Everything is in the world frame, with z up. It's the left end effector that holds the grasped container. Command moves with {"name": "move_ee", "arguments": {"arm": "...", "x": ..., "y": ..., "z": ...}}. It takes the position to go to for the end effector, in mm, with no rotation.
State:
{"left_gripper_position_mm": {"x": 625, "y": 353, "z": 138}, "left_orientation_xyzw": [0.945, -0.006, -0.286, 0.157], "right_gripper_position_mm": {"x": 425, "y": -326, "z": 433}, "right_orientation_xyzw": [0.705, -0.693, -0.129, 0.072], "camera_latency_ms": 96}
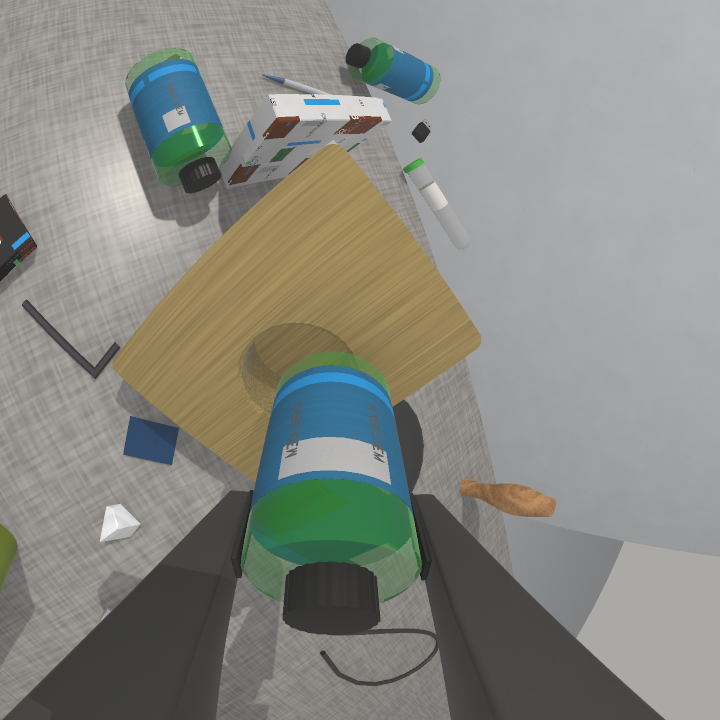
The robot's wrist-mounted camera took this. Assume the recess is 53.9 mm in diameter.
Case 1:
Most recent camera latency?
96 ms
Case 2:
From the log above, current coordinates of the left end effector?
{"x": 625, "y": 353, "z": 138}
